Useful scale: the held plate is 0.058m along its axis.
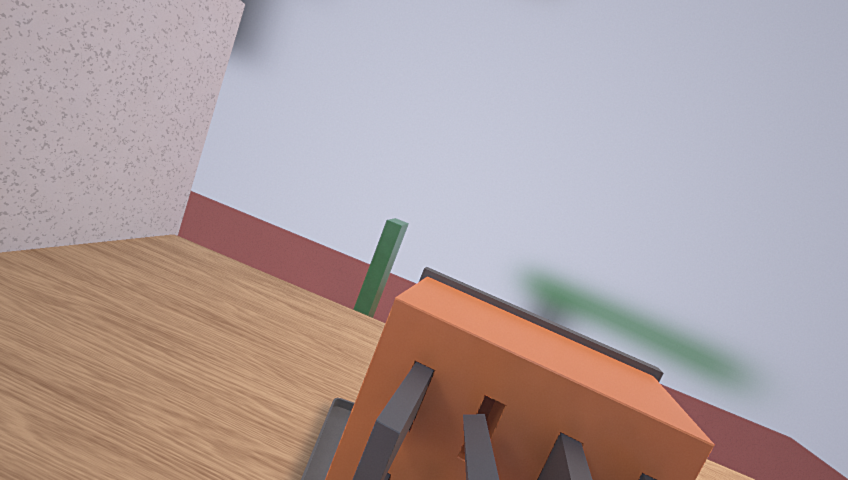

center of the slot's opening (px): (481, 431)
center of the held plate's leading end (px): (475, 453)
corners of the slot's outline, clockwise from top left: (485, 395), (505, 405), (477, 467), (458, 457)
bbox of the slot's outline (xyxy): [458, 395, 505, 467]
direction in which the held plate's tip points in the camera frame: [0.06, 0.04, 1.00]
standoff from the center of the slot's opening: 9.6 mm
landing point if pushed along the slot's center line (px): (478, 433)
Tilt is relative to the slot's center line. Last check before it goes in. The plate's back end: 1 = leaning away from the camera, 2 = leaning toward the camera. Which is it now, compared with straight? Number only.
2
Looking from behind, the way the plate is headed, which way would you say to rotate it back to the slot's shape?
Clockwise.
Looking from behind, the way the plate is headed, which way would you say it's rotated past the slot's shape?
Counterclockwise.
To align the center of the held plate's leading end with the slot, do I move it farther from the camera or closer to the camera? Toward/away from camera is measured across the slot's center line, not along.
closer
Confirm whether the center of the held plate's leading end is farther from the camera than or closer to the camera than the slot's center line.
farther
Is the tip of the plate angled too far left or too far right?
Too far left
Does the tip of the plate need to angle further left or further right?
Further right
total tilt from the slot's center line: 11 degrees
